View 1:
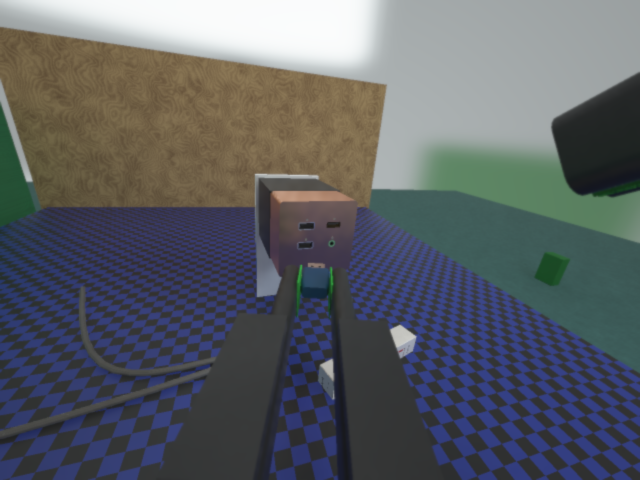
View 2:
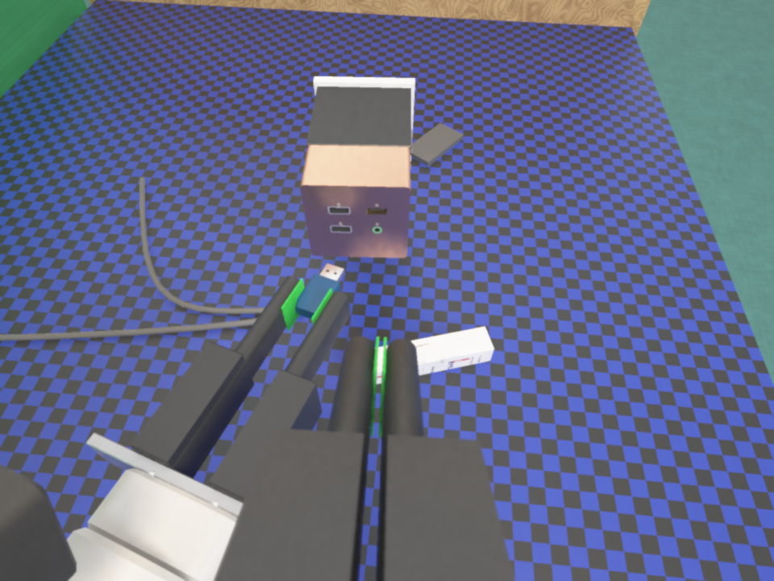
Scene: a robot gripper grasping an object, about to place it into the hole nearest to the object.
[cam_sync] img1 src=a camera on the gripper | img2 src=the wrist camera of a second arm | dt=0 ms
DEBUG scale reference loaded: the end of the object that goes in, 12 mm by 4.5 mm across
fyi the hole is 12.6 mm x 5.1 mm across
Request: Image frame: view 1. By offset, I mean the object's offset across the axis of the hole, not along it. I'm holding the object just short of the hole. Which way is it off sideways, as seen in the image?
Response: Left.
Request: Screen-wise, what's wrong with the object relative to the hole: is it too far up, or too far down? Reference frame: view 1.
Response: It's too far down on the screen.
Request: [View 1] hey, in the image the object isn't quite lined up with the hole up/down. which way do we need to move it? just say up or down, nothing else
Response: up
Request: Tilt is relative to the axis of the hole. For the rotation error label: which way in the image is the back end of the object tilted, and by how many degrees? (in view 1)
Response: Left, 21°
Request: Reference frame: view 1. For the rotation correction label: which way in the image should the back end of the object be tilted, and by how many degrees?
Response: Right, 21°
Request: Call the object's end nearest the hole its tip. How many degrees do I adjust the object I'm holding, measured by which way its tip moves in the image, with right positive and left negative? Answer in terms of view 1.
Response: -21°
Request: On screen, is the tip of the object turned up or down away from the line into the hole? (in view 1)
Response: down
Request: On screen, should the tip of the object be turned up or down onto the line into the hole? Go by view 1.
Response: up
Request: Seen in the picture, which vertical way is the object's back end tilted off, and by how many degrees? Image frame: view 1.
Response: Up, 4°
